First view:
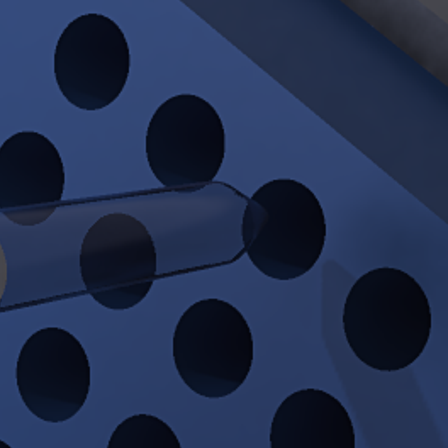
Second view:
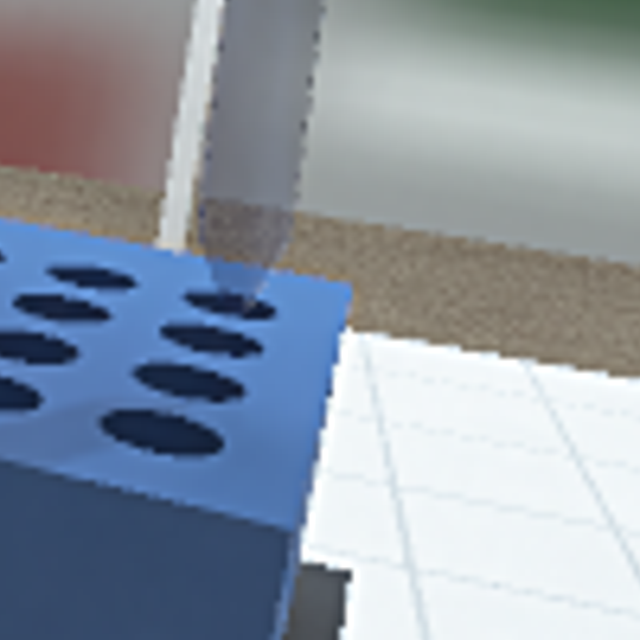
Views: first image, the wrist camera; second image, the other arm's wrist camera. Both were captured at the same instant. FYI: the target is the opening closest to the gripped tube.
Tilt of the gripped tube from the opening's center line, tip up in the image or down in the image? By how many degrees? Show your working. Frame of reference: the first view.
Tip at (259, 215)
30 mm back along its center line: (61, 249)
If it were straight, that would be at (35, 212)
The difference has a component of 36.6 px down in the image
At about 11.61 px/mm, that's 36.6 / 11.61 = 3.2 mm
Its back end leans asin(3.2 / 30) = 6° that way, so its tip points up in the image
So: up, 6 deg

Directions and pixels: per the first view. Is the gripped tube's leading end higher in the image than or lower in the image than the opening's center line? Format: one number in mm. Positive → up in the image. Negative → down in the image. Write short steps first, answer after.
Tip at (259, 215), opening at (283, 229)
Gap along the axis ≈ 8.4 mm
Pushed straight in, it lands at (310, 216)
Its miss has a component of 13.0 px up in the image
Scale that way ≈ 9.31 px/mm
Offset = 13.0 / 9.31 = 1.4 mm
So: 1.4

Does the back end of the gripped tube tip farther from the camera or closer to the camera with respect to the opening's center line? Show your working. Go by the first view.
If it were straight, the gripped tube would be seen about 38° from end-on
It's seen about 33° from end-on
Its back end leans 38 - 33 = 5° closer to the camera, so its tip points farther from the camera
So: closer

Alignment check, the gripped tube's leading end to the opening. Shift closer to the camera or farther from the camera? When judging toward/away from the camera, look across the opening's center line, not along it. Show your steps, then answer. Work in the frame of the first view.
The first view: tip at (259, 215), opening at (283, 229)
The second view: tip at (234, 310), opening at (188, 381)
Let g be the gap along the axis, d the offset away from the first view's camera, and s the offset downward in the first view
s ≈ -1.4 mm
In the first view it looks 2.3 mm out along the axis: 0.61 g + 0.8 d = 2.3
In the second view it looks 7.3 mm out along the axis: 0.95 g + 0.26 d - 0.15 s = 7.3
Solving: g = 8.4 mm, d = -3.6 mm
So: farther
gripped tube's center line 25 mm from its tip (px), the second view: (267, 48)
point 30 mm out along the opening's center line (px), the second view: (242, 73)
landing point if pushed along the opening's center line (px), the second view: (219, 394)

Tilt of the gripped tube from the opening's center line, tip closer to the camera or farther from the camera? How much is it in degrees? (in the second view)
farther, 7 deg
